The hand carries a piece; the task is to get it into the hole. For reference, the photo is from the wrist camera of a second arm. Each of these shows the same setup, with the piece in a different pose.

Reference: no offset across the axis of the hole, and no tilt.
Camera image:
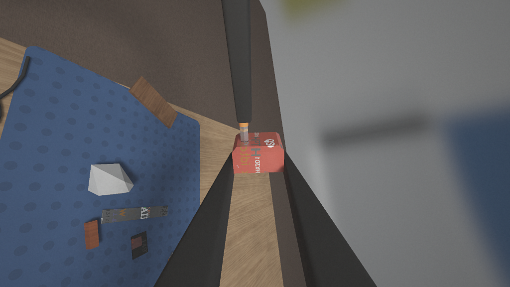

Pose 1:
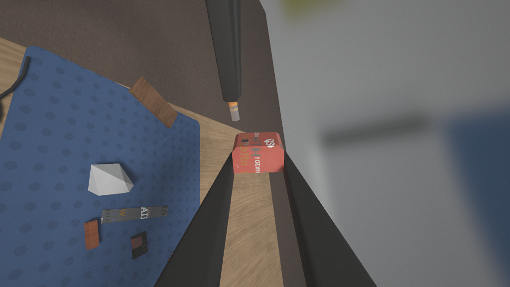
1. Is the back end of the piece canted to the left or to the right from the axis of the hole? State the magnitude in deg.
left, 6°
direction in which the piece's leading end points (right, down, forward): [0.13, 0.86, 0.49]
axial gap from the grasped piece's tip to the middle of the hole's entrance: 11 mm

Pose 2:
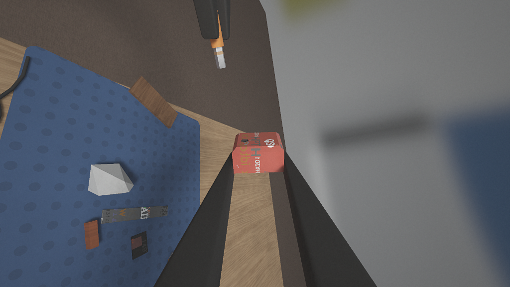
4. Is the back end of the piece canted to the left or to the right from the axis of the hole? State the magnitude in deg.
left, 5°
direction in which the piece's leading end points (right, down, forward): [0.12, 0.86, 0.49]
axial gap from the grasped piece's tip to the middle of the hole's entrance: 41 mm

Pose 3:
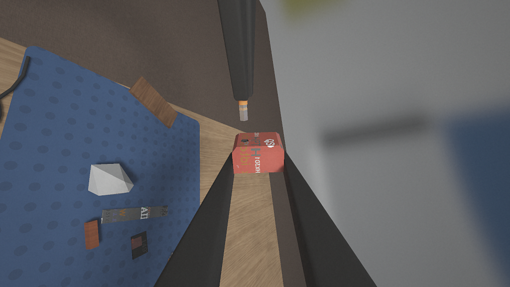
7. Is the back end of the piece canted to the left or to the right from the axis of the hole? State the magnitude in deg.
0°
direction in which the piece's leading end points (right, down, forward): [0.05, 0.92, 0.39]
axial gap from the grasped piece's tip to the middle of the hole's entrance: 11 mm
